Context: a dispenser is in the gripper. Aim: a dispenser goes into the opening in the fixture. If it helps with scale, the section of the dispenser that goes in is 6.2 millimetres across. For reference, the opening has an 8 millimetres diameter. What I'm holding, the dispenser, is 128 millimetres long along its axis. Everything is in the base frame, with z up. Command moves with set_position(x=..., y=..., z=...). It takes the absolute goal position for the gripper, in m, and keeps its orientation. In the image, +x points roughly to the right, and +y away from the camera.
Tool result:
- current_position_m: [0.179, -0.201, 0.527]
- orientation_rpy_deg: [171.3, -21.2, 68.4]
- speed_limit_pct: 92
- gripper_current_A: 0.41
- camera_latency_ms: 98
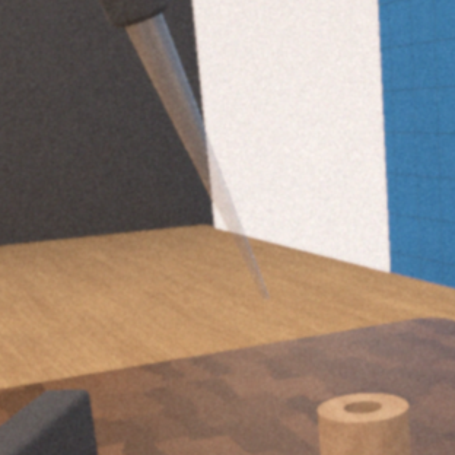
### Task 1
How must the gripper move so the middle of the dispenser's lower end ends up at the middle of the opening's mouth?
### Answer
set_position(x=0.196, y=-0.203, z=0.504)

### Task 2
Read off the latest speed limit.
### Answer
92%
